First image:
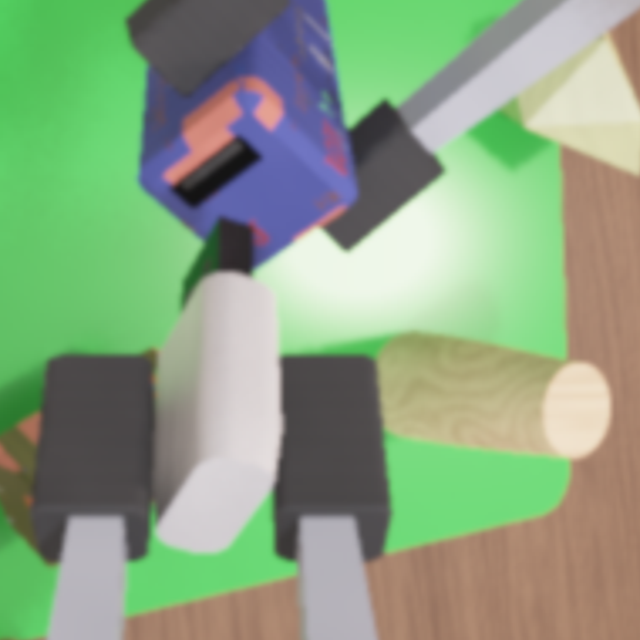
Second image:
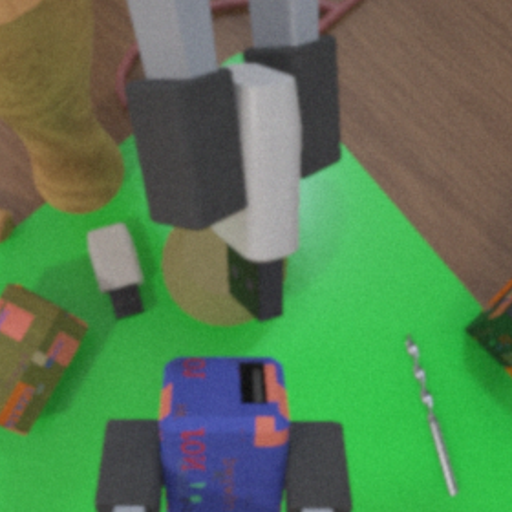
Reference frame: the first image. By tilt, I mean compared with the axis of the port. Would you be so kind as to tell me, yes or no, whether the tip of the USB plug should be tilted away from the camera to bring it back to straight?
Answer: Yes

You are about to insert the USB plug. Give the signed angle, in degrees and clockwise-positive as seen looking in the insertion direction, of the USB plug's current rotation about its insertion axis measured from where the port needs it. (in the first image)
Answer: -25°

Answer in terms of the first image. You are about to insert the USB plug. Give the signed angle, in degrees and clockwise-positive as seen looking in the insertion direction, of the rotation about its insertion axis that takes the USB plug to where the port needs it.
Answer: +25°

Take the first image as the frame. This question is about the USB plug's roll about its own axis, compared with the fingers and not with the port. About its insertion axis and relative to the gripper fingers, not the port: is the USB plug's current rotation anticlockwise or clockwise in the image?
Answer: clockwise
